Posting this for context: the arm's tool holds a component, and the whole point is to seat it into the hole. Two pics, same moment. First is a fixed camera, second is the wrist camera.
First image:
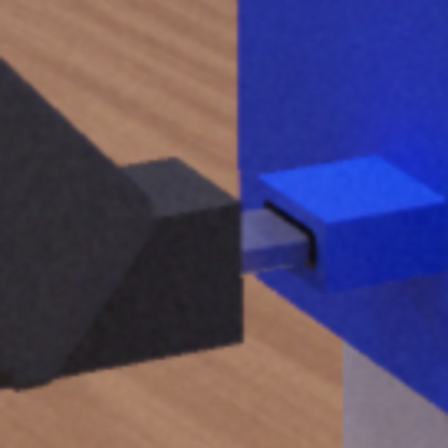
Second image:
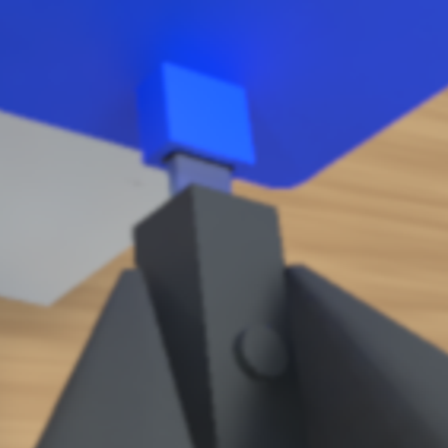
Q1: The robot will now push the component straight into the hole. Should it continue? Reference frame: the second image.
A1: Yes. It's lined up and straight, so push it straight in.
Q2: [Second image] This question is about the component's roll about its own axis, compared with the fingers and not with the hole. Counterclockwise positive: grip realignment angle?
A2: +30°
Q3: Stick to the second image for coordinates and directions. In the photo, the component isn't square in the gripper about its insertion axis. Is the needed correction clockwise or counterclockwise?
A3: Counterclockwise
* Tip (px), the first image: [287, 235]
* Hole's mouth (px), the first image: [289, 234]
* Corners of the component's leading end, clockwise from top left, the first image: [264, 206], [310, 238], [310, 264], [265, 232]
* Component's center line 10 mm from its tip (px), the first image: [157, 258]
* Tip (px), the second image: [198, 165]
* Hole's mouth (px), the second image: [198, 164]
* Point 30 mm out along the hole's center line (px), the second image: [229, 446]
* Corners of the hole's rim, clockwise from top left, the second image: [160, 161], [174, 149], [235, 167], [220, 178]
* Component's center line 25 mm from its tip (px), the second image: [222, 395]
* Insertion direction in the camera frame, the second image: [-0.02, -0.86, 0.51]
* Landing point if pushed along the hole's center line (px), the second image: [198, 164]
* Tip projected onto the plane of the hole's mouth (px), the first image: [289, 234]
